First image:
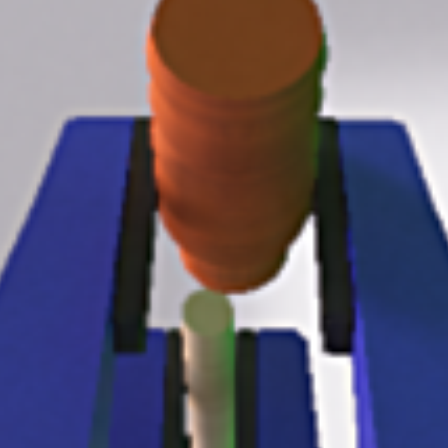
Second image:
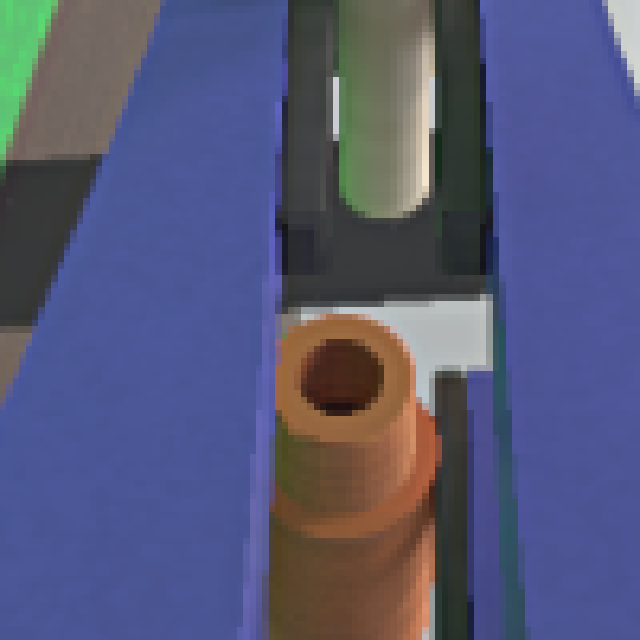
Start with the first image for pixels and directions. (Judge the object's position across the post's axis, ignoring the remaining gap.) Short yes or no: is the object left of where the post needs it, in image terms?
No
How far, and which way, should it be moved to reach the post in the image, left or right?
3 mm left
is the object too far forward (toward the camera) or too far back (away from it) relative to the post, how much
too far forward, 2 mm
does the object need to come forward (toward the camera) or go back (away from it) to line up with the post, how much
back, 2 mm
